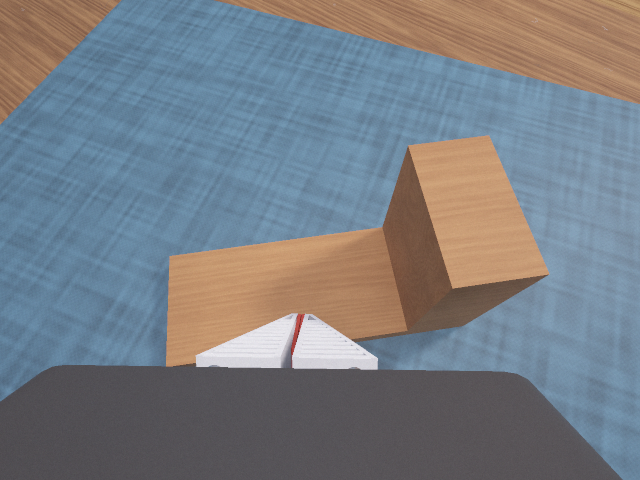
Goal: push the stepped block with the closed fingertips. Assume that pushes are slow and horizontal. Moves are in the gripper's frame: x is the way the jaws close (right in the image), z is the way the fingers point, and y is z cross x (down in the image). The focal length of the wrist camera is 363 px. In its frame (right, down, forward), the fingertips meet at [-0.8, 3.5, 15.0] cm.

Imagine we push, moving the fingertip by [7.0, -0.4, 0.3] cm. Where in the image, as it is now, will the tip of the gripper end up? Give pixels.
[471, 313]

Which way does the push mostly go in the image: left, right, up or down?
right

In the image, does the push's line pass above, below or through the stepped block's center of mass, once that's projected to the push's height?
Below it

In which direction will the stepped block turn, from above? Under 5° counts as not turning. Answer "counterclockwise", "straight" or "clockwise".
counterclockwise

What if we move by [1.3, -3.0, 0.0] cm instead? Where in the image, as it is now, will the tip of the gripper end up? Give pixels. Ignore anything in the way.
[334, 254]
